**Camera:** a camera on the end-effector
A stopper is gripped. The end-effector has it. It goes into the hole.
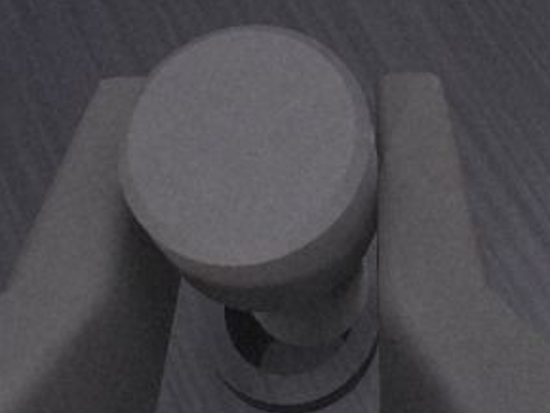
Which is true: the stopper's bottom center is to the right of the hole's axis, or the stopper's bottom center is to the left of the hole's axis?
right

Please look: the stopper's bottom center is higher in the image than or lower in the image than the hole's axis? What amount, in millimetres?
higher, 0.2 mm

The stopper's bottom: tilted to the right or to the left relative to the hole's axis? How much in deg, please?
right, 4°

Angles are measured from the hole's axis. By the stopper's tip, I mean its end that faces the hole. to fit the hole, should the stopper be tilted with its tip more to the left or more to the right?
left

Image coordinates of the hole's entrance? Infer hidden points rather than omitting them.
(289, 307)

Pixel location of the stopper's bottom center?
(308, 284)

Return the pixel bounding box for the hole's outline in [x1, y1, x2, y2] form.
[224, 243, 354, 375]

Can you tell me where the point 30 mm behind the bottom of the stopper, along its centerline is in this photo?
(261, 177)

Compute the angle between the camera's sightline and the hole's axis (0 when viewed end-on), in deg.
14°

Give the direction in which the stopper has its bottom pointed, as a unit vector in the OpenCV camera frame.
[0.07, 0.53, 0.85]

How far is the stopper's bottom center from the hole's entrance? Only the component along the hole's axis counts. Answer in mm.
Can't tell exactly when looking along the axis: about 5 to 18 mm. A side view would settle it.

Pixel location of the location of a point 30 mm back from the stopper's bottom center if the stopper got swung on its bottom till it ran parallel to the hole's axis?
(287, 177)

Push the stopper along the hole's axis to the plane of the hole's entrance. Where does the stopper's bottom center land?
(312, 305)
